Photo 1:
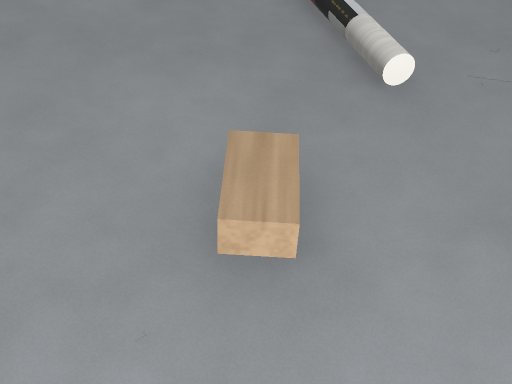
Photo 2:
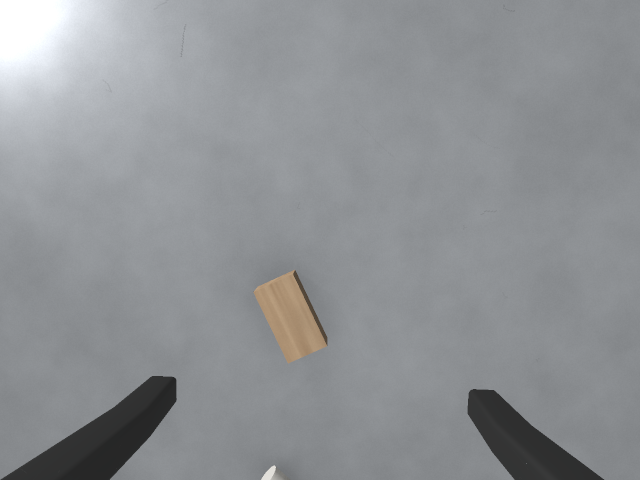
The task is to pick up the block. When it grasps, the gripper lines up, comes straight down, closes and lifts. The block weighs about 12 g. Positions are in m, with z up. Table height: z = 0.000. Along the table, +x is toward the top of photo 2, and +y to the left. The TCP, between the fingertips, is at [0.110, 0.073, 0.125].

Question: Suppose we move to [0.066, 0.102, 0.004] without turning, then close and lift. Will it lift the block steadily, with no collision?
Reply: No

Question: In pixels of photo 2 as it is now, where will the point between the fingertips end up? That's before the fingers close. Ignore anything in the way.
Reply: [278, 373]

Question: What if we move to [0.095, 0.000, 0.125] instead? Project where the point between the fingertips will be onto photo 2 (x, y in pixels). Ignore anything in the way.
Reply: [540, 441]

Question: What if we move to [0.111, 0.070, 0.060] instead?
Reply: [329, 331]

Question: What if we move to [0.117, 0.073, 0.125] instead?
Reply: [321, 375]
